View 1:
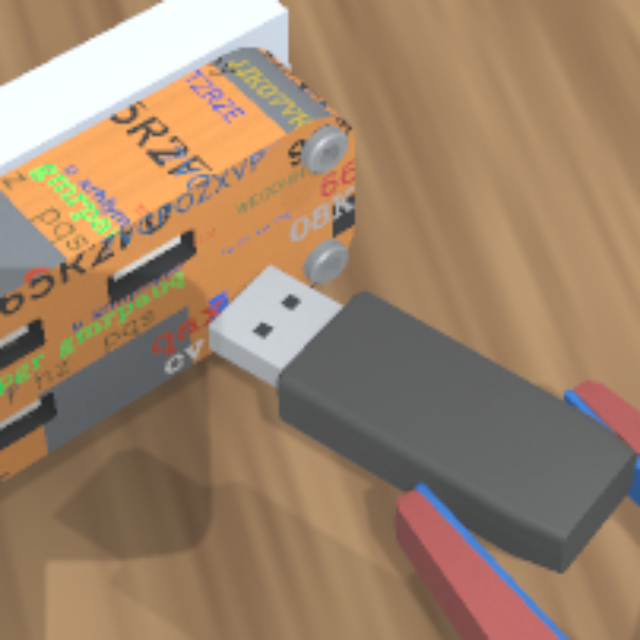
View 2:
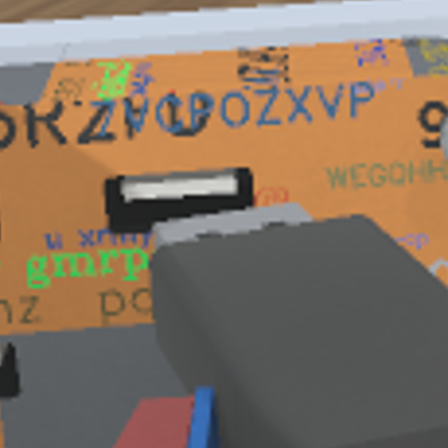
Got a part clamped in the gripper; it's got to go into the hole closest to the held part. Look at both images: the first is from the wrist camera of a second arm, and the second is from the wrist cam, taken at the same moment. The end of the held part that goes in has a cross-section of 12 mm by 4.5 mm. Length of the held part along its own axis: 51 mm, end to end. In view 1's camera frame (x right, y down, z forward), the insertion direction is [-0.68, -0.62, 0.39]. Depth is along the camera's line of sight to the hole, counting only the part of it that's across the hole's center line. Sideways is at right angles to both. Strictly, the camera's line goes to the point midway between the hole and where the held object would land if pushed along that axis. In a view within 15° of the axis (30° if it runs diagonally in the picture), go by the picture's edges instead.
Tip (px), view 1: x=239, y=306
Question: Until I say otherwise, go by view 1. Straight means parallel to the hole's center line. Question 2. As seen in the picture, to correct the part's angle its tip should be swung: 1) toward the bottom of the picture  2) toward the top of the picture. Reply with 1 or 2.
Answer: 2
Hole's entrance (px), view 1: x=152, y=266
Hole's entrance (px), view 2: x=179, y=201
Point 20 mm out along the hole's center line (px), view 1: x=255, y=368
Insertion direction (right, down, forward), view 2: [-0.09, -0.32, 0.94]
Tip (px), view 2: x=227, y=238
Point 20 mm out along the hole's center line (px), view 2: x=170, y=279
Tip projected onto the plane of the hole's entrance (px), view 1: x=180, y=249
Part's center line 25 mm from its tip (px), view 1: x=410, y=404
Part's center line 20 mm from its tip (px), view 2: x=294, y=316
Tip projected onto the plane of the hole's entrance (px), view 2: x=229, y=196
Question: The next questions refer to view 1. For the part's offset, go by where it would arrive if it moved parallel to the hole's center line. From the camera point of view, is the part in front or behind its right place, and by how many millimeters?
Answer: Behind, 1.7 mm
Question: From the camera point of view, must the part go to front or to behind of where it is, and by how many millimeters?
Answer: To front, 1.7 mm
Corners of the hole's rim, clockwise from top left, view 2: x=102, y=177, x=251, y=166, x=256, y=224, x=108, y=235
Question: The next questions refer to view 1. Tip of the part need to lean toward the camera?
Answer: No
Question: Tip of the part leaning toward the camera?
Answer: Yes
